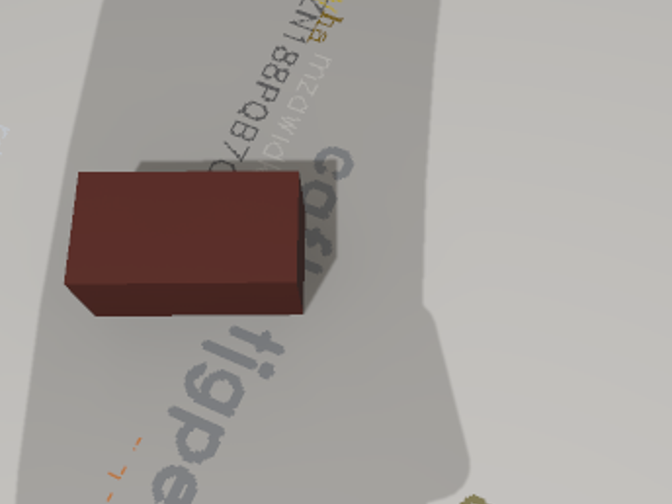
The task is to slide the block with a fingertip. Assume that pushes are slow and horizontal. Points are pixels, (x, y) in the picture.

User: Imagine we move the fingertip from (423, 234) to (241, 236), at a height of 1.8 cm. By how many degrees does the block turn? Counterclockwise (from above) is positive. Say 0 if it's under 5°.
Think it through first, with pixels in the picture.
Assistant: In the picture, it goes mostly left.
The center of mass is at (194, 245). Projected to the push's height, it's at (189, 235).
The push's line passes through the center of mass.
Pushing left, through the center of mass, slides it with almost no turn.
Answer: 0
